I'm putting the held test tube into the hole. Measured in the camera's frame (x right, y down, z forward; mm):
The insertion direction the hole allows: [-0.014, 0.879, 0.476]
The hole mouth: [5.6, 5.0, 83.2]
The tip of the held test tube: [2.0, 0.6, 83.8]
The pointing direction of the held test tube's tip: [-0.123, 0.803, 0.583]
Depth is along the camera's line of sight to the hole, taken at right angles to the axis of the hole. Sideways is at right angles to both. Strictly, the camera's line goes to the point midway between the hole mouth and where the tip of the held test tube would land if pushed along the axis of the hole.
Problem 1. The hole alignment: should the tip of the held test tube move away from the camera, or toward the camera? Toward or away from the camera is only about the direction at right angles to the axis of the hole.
toward
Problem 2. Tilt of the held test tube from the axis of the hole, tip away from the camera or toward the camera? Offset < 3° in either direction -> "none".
away
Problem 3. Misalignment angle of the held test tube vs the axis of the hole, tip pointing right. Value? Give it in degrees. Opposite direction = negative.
-7
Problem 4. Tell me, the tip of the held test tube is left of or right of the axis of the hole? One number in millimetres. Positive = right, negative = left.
-4
